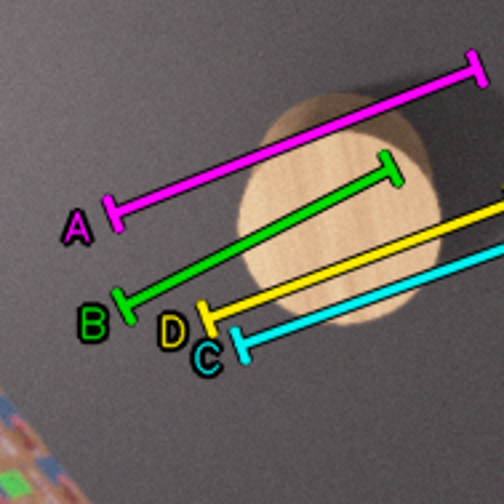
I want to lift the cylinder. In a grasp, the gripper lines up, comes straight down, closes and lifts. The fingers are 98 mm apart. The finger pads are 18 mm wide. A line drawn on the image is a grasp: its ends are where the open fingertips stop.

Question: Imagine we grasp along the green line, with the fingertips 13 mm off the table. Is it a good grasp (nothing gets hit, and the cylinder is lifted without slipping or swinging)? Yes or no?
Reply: No
